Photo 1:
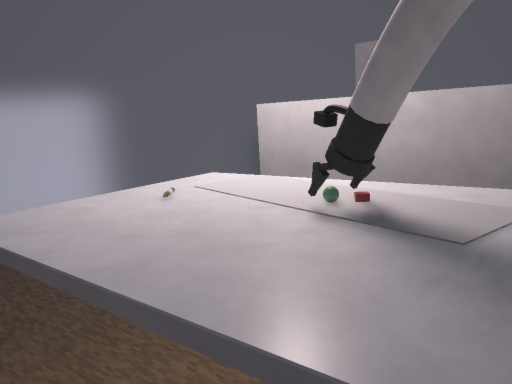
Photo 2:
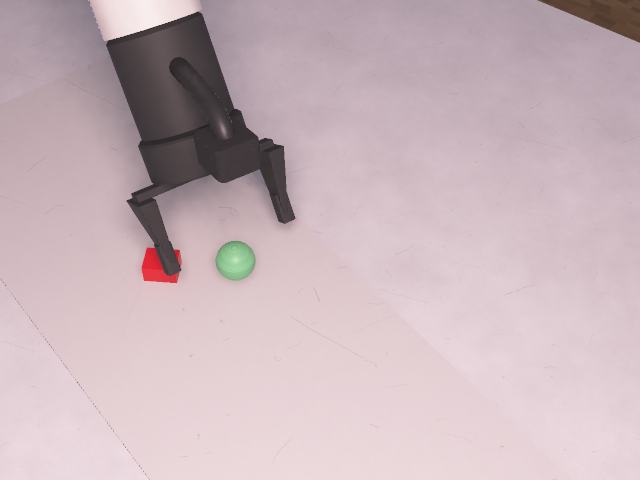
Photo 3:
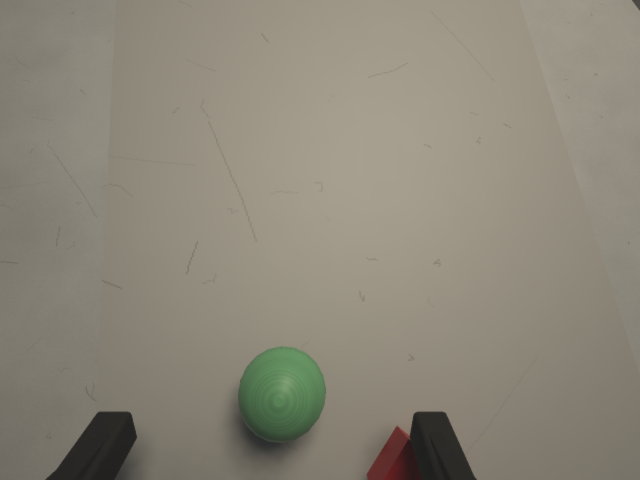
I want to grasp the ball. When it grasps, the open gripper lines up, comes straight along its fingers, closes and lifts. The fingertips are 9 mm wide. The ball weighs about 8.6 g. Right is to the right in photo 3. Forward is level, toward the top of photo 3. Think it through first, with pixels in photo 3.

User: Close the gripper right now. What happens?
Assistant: Open fingertips: (135, 424) and (410, 424)
Their height above the table: 24 mm
Way in: clear.
The fingers overlap it by 3 mm from their tips.
They meet a corner or a slope.
That's too steep for friction to hold.
Answer: It slips out of the fingers as they lift.
